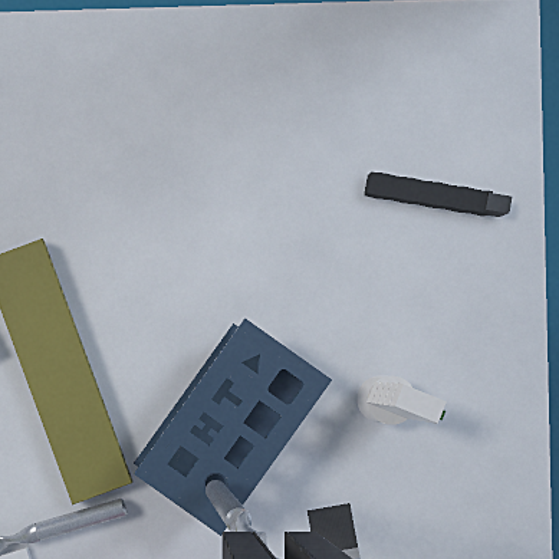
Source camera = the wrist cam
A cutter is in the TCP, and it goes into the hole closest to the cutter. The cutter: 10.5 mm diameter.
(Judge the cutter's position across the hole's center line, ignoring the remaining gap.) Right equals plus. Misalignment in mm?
-1.6 mm
